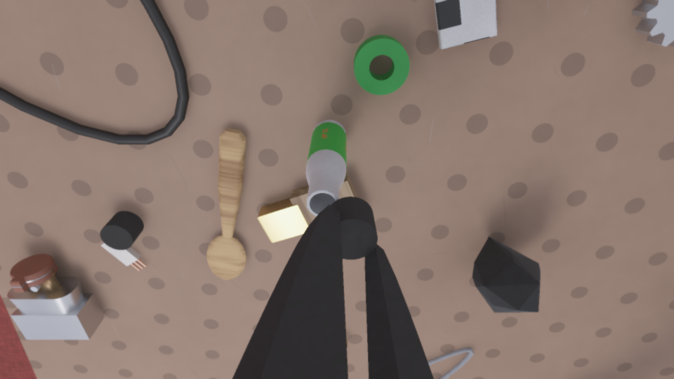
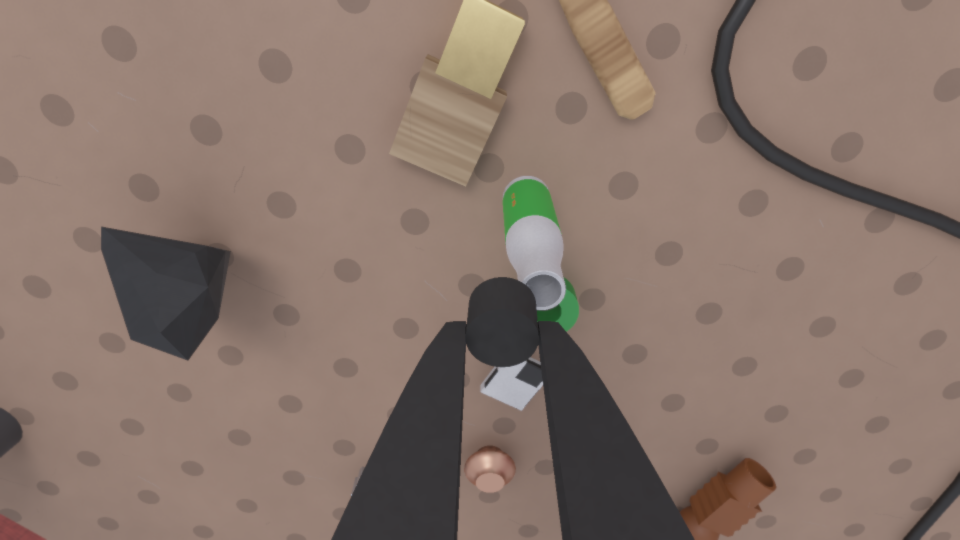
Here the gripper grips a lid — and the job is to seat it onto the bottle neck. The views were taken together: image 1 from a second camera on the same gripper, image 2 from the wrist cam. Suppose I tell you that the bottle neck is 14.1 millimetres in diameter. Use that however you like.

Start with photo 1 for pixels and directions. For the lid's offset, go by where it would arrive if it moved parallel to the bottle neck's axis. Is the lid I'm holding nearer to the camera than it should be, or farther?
It's farther than it should be.
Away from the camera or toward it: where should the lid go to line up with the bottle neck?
Toward it
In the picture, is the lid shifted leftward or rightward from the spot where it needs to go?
It's shifted rightward.
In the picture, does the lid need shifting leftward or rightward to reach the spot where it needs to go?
It needs shifting leftward.
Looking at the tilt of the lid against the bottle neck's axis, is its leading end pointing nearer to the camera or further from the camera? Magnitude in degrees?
0 degrees
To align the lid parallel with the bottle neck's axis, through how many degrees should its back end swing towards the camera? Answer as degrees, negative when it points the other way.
0
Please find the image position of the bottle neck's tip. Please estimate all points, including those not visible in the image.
(322, 204)
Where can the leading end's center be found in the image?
(349, 216)
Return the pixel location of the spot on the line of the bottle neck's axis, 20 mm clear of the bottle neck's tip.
(320, 232)
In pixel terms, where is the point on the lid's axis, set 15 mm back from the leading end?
(351, 237)
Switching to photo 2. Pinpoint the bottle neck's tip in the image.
(542, 291)
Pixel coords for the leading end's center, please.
(502, 305)
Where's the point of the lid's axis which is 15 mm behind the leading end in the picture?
(502, 335)
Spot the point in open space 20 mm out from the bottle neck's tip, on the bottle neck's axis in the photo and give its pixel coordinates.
(549, 329)
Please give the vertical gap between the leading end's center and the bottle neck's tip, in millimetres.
0.9 mm
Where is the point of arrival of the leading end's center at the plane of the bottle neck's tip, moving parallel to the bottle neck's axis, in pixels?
(502, 303)
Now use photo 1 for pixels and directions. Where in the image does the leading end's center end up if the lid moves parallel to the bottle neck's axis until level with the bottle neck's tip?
(349, 214)
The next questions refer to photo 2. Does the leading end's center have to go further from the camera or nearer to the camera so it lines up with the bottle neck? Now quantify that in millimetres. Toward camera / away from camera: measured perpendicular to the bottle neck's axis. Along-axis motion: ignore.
Nearer, 2.9 mm
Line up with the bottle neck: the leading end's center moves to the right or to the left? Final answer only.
Right
